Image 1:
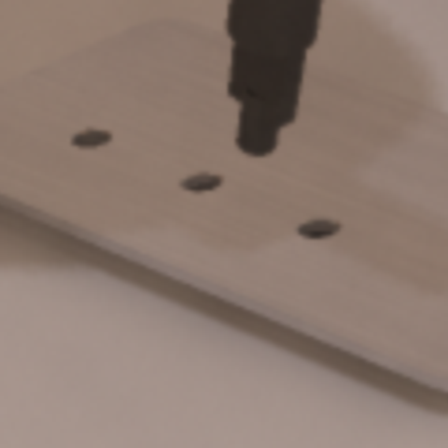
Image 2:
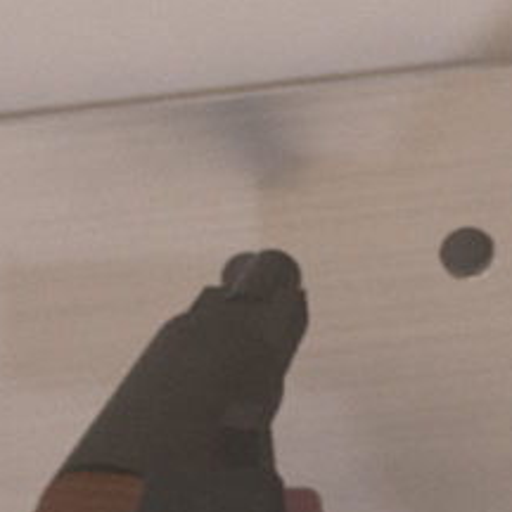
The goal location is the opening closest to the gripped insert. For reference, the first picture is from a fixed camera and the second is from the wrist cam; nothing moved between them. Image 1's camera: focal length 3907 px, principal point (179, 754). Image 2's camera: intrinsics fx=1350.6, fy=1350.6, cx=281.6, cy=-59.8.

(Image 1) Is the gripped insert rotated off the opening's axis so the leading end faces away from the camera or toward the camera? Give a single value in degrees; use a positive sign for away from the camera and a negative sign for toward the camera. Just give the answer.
12
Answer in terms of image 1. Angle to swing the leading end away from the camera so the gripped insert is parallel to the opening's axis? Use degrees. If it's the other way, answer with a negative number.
-12
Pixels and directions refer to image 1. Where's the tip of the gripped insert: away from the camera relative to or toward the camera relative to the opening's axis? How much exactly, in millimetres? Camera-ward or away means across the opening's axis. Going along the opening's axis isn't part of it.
Toward, 1.7 mm
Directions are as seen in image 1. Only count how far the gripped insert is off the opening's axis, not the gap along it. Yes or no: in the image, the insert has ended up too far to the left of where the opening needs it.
Yes
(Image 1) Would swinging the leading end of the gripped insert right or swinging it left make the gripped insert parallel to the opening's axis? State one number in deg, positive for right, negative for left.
10
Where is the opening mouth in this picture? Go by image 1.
(318, 228)
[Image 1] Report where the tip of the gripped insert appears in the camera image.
(256, 144)
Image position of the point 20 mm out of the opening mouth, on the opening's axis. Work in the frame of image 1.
(308, 81)
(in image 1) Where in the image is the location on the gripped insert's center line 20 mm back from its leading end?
(274, 10)
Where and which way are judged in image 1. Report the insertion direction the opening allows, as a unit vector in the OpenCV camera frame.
[0.08, 0.83, 0.55]
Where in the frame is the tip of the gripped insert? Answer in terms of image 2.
(275, 274)
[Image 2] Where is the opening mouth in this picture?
(249, 278)
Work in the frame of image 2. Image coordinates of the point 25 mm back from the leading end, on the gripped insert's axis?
(180, 432)
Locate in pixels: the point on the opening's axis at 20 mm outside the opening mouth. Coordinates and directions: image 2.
(243, 385)
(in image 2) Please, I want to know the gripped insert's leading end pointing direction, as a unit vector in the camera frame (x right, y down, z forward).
[0.27, -0.22, 0.94]
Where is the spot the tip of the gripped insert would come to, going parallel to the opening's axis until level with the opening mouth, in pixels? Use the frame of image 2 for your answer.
(276, 215)
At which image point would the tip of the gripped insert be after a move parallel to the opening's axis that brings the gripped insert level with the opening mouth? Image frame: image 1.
(263, 238)
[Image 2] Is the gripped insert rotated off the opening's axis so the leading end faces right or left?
Right
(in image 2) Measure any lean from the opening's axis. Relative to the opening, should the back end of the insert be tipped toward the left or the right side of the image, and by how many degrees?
Toward the right side, 15 degrees
